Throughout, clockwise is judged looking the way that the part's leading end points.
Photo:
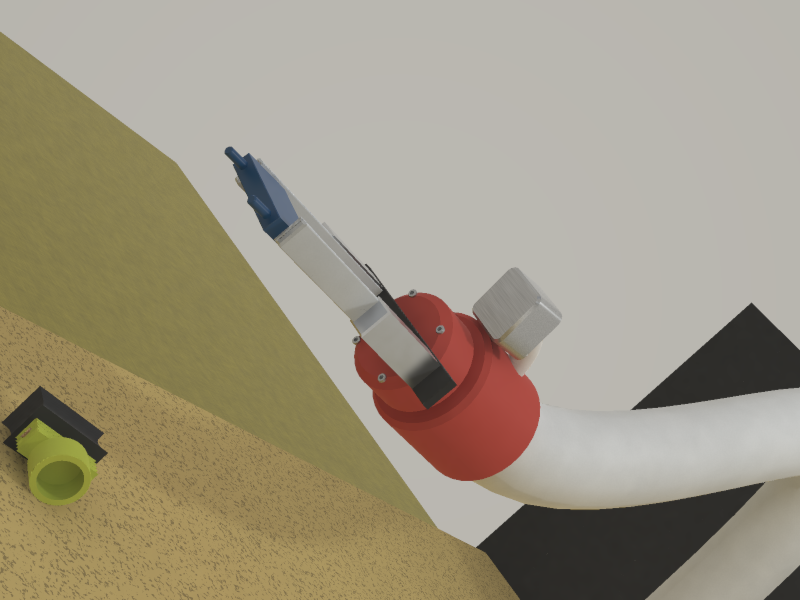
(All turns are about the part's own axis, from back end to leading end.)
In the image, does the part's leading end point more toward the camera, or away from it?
toward

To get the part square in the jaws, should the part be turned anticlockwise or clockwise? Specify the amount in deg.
7 degrees clockwise
